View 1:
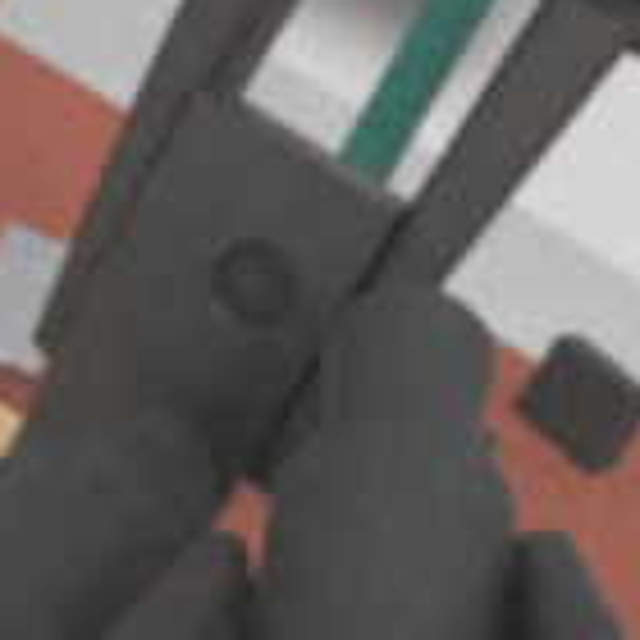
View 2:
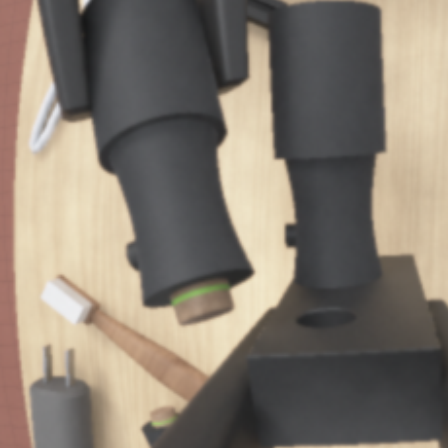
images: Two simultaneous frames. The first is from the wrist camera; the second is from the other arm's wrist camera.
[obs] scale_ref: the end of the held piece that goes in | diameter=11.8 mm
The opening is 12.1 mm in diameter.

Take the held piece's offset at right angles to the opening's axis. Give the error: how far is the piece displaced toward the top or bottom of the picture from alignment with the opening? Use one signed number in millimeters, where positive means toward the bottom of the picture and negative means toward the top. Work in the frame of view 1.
+6.4 mm
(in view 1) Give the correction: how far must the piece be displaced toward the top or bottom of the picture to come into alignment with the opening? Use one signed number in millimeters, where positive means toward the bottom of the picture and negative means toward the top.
-6.4 mm
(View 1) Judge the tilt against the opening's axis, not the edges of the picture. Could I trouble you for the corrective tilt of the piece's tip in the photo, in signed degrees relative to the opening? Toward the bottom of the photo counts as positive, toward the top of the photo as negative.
+26°
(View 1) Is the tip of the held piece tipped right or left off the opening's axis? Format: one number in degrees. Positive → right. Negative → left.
-3
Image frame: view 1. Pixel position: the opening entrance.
[253, 285]
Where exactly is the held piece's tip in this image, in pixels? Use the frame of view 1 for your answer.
[410, 334]
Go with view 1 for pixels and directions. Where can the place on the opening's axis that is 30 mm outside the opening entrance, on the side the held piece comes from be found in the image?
[192, 316]
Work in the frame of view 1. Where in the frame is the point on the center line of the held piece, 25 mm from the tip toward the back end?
[399, 451]
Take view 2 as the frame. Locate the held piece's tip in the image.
[207, 317]
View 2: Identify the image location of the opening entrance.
[326, 317]
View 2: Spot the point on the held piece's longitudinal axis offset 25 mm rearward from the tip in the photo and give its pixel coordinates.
[175, 197]
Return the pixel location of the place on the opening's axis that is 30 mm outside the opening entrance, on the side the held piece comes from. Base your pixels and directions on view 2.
[315, 165]
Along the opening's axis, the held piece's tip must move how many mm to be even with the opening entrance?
3.2 mm
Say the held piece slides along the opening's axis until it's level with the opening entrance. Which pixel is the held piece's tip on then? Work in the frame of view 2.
[209, 332]
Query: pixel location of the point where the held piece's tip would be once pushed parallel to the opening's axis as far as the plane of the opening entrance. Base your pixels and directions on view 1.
[413, 330]
